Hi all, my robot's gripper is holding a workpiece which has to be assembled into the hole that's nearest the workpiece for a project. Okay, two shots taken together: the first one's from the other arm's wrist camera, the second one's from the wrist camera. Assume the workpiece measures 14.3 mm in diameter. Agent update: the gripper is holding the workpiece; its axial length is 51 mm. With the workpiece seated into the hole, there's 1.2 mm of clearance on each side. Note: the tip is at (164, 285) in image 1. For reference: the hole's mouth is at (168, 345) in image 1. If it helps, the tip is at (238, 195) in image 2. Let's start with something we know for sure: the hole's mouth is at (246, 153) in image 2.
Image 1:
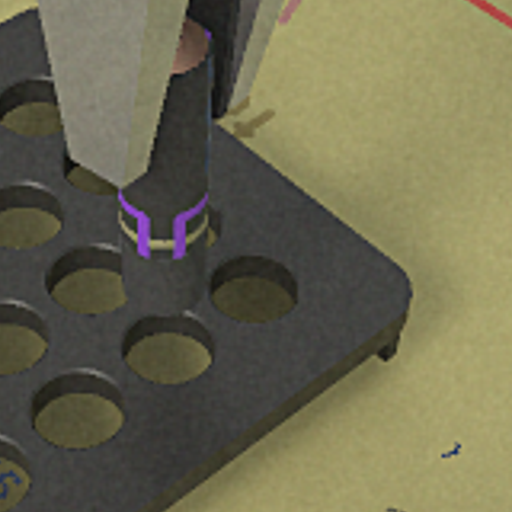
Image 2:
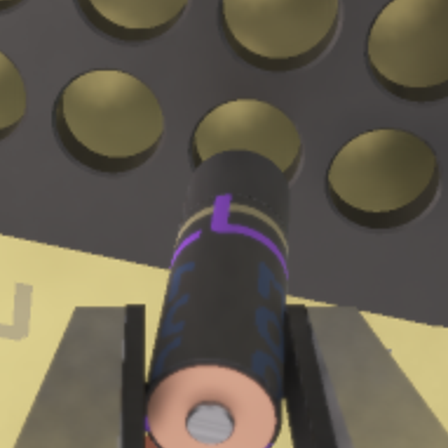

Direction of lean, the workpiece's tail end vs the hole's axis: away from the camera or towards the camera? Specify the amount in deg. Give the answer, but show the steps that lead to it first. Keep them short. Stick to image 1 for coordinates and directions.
Tip at (164, 285)
30 mm back along its center line: (163, 152)
If it were straight, that would be at (164, 151)
The difference has a component of 1.2 px towards the camera
At about 4.66 px/mm, that's 1.2 / 4.66 = 0.3 mm
Its tail end leans asin(0.3 / 30) = 1° that way, so its tip points away from the camera
Final answer: 1° towards

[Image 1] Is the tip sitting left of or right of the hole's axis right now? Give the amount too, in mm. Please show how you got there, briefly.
Tip at (164, 285), hole at (168, 345)
Gap along the axis ≈ 15.9 mm
Pushed straight in, it lands at (164, 345)
Its miss has a component of 4.6 px left
Scale that way ≈ 5.5 px/mm
Offset = 4.6 / 5.5 = 0.8 mm
Final answer: 0.8 mm left

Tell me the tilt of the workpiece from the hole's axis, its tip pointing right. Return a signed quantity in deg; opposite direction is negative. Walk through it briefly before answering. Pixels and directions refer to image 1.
Tip at (164, 285)
30 mm back along its center line: (163, 152)
If it were straight, that would be at (164, 151)
The difference has a component of 1.3 px left
At about 6.56 px/mm, that's 1.3 / 6.56 = 0.2 mm
Its tail end leans asin(0.2 / 30) = 0° that way
Final answer: 0
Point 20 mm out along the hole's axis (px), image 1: (169, 269)
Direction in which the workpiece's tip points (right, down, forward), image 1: [-0.03, 0.49, 0.87]
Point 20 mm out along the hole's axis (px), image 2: (240, 213)
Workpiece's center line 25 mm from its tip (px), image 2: (226, 288)
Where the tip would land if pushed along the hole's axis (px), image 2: (243, 149)
